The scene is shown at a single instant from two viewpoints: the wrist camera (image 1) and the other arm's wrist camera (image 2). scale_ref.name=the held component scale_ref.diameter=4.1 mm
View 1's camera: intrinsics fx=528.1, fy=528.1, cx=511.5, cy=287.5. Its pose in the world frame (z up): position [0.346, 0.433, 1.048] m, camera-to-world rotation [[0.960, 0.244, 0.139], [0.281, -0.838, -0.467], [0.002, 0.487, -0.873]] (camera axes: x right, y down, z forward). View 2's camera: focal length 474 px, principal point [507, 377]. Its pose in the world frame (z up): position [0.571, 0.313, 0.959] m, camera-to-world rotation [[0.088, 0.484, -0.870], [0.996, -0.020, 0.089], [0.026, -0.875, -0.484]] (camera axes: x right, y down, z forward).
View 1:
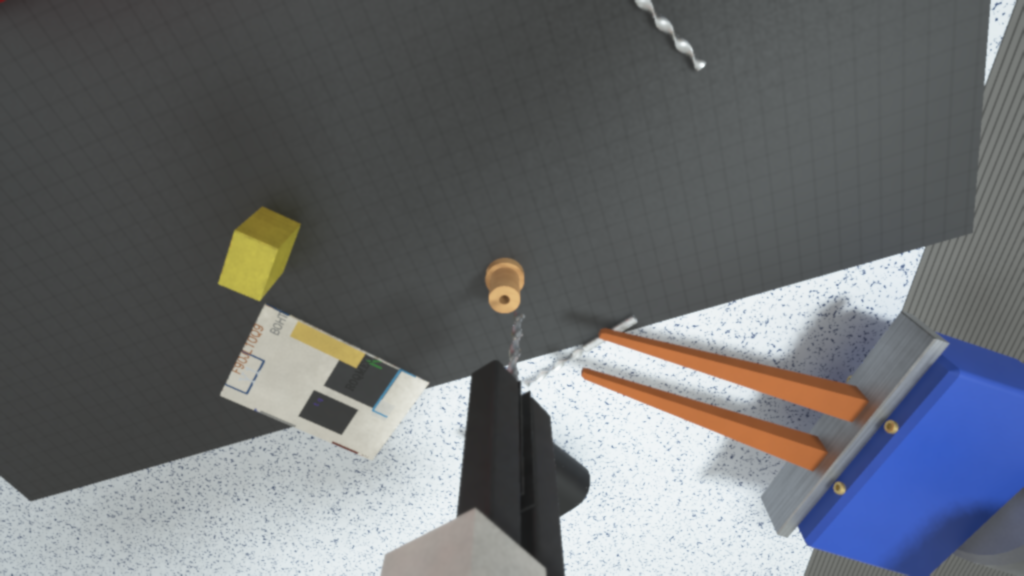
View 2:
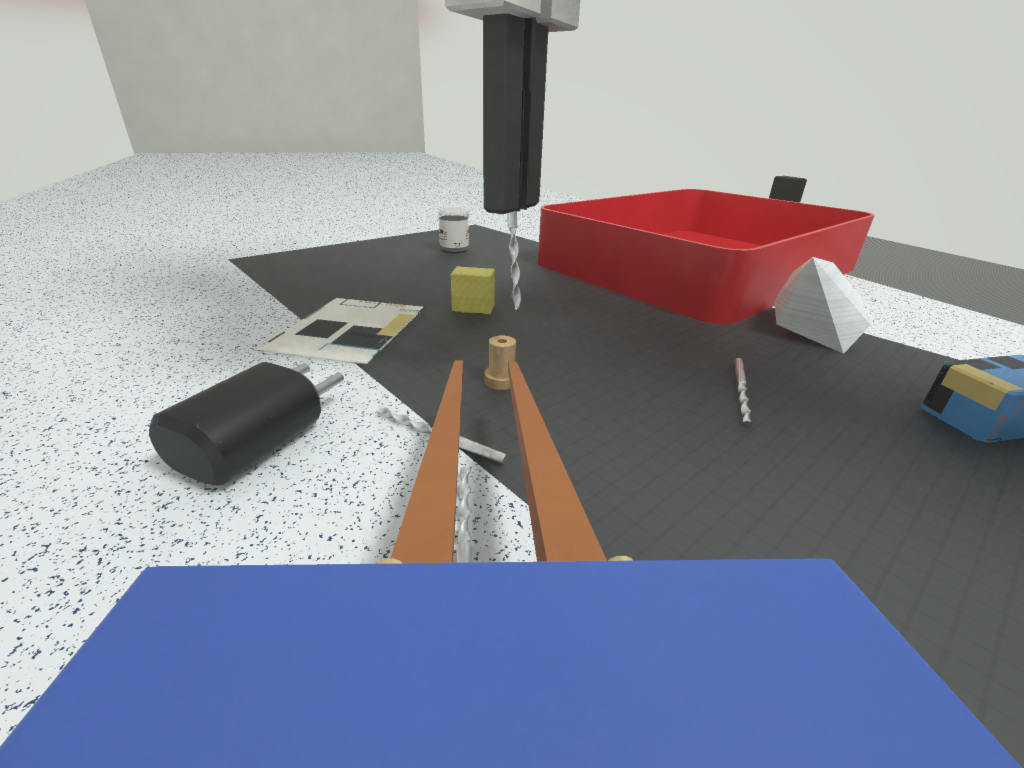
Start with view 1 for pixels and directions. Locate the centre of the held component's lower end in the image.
[519, 314]
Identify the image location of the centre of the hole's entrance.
[504, 299]
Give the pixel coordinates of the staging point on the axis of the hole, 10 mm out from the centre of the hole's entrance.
[504, 313]
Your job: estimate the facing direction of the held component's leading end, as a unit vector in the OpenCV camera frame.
[0.07, -0.54, 0.84]
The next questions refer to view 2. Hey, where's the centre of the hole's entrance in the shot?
[502, 341]
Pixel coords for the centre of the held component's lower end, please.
[517, 308]
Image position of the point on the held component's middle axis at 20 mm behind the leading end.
[514, 261]
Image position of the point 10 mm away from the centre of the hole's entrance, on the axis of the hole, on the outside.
[502, 320]
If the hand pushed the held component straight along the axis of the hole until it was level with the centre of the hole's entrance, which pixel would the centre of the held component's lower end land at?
[515, 344]
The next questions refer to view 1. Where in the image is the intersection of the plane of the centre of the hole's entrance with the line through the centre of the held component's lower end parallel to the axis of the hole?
[518, 290]
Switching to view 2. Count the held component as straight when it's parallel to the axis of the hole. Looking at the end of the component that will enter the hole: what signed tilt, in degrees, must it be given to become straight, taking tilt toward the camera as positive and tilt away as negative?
-2.6°
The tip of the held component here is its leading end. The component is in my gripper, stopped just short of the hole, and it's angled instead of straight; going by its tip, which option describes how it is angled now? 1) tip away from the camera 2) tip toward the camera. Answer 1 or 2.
2
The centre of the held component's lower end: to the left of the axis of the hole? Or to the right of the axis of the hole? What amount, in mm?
6.1 mm right
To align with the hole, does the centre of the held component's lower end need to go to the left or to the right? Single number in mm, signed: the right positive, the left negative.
-6.1
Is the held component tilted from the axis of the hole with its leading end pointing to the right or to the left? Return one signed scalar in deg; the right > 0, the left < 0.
+5.0
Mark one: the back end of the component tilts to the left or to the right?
left
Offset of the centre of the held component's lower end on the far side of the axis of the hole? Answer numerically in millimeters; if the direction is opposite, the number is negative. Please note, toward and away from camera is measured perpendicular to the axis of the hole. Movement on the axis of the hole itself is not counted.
-3.5
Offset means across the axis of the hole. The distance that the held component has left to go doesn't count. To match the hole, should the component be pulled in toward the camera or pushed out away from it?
Pushed out
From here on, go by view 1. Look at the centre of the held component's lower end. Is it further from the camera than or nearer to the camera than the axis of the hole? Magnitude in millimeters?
4.3 mm nearer
